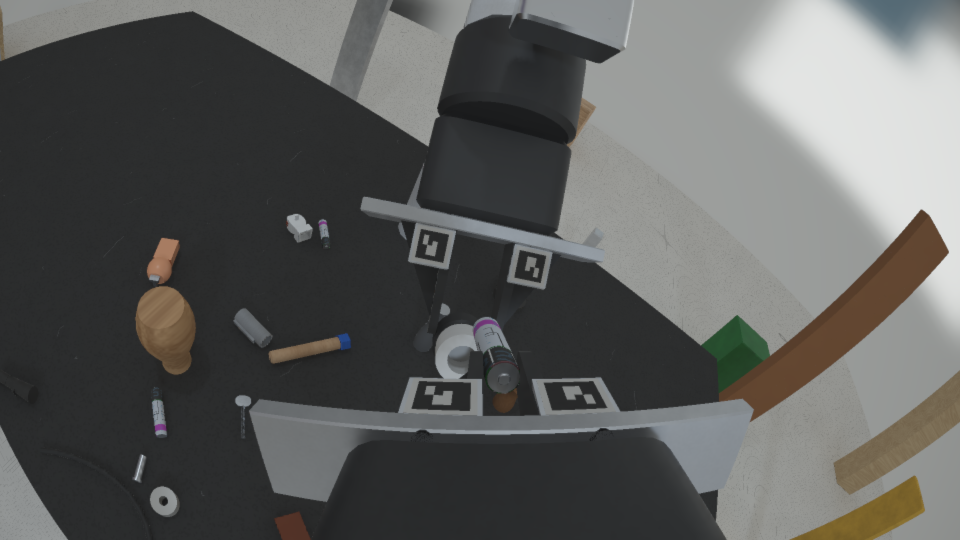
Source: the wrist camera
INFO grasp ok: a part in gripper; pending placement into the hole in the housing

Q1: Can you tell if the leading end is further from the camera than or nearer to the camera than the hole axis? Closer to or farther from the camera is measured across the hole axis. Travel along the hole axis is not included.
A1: Nearer

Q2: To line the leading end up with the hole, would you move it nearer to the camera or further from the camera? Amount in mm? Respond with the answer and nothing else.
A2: 12.1 mm further
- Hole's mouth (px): (462, 360)
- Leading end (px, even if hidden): (485, 329)
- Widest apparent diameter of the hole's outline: 31 px
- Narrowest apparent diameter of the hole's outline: 28 px
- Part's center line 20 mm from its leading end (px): (492, 348)
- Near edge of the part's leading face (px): (483, 317)
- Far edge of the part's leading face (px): (488, 341)
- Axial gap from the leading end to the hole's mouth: 4.6 mm
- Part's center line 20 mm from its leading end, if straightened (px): (492, 347)
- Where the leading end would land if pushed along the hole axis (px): (484, 326)
